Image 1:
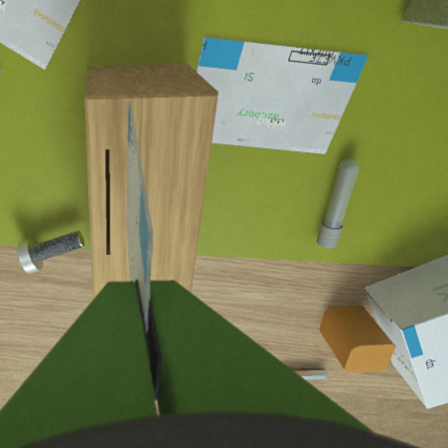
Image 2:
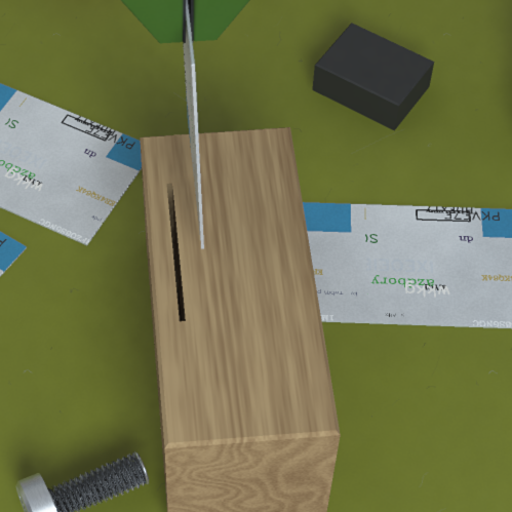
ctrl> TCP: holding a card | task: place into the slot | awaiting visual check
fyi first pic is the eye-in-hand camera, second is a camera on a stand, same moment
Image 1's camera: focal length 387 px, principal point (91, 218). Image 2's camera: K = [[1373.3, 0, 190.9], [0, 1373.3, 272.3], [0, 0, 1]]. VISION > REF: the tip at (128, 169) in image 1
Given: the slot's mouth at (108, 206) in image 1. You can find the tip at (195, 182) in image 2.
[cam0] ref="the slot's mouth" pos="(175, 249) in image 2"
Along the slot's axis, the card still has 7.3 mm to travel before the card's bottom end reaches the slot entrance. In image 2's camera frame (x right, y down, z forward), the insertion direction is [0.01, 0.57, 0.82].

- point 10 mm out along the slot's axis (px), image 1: (108, 217)
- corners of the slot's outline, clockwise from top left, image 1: (105, 150), (109, 150), (110, 254), (106, 254)
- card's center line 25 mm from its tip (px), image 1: (131, 199)
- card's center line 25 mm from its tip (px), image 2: (192, 133)
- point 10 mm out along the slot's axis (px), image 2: (175, 231)
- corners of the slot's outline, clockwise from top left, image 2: (166, 184), (172, 184), (185, 320), (179, 320)
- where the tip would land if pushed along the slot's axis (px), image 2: (195, 195)
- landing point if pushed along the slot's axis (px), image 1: (127, 162)
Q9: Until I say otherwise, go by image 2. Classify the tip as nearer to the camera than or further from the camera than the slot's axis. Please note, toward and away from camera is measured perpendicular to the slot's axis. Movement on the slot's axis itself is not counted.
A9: further
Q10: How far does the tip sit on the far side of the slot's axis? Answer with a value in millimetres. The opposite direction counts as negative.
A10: 22.1
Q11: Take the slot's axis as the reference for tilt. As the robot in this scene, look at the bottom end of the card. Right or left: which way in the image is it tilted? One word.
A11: right
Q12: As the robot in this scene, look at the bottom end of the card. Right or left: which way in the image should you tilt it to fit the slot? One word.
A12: left
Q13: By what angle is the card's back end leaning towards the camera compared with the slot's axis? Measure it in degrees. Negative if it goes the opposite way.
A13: 1
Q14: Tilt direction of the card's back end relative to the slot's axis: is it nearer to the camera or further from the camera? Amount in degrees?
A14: 1° nearer
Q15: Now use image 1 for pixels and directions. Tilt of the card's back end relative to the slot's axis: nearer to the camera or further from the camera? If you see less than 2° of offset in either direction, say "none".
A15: none
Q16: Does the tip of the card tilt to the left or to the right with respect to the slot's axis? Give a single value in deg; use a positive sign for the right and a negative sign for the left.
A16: 2
